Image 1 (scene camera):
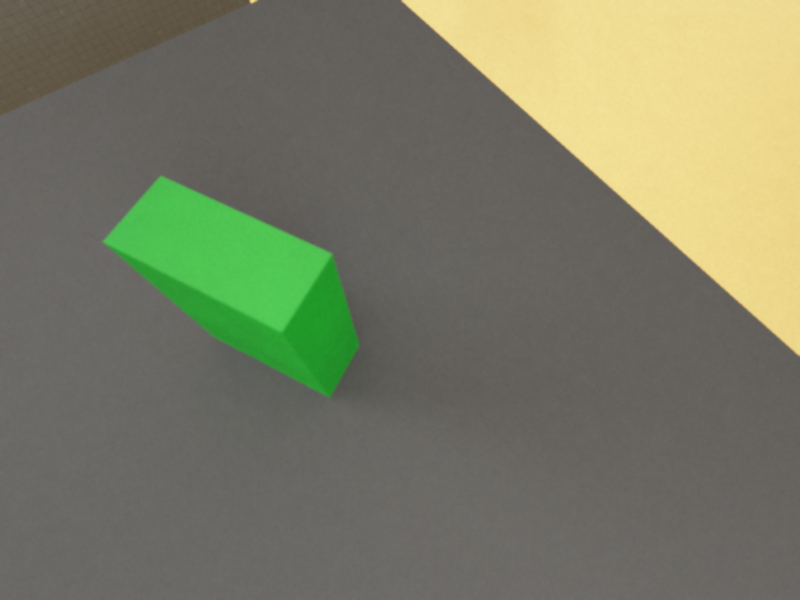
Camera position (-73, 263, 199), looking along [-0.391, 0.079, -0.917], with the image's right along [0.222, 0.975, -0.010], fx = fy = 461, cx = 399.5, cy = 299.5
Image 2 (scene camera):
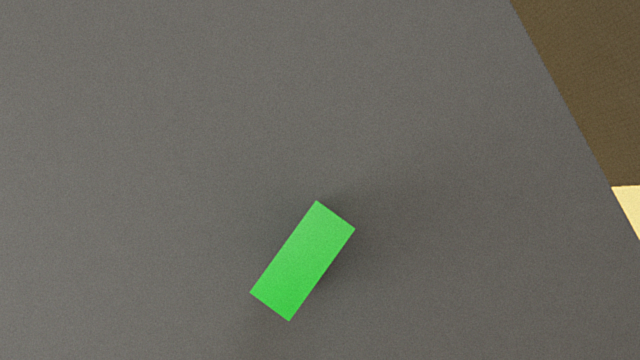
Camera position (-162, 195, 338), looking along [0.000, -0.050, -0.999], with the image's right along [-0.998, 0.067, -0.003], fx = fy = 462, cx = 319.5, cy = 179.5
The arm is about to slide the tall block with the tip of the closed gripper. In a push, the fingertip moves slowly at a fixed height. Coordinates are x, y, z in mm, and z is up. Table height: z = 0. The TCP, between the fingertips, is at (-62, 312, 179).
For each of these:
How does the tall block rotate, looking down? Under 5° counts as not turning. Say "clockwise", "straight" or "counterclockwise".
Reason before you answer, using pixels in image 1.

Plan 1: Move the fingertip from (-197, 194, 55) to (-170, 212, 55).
Center of mass: (259, 305)
Path: (152, 197) to (203, 247)
The line of the push goes through the center of mass.
That leaves almost no lever to turn it.
Answer: straight
